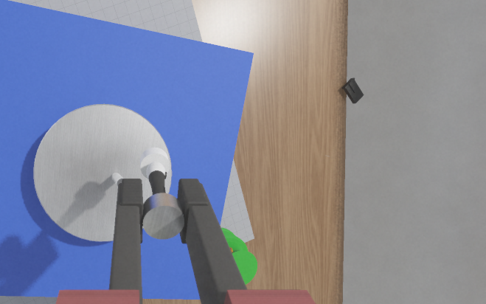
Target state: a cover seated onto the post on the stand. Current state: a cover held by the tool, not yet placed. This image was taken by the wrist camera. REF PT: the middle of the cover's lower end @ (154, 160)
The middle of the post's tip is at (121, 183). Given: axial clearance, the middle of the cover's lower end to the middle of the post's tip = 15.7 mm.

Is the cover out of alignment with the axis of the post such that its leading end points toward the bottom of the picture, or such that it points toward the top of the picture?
up

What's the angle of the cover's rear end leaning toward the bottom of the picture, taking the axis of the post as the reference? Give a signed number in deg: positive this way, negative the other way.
19

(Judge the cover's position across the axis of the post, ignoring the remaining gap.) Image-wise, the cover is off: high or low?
High

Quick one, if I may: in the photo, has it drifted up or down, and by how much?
Up, 15 mm

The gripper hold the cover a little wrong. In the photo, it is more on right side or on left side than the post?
Right side

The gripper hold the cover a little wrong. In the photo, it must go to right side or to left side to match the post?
Left side

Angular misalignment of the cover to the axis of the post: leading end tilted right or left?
right

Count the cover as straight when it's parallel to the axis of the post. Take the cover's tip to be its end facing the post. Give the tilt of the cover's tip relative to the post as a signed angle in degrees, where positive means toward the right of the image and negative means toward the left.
+10°
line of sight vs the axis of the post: 13 deg
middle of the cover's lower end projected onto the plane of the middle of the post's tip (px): (147, 158)
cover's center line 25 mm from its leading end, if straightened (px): (167, 164)
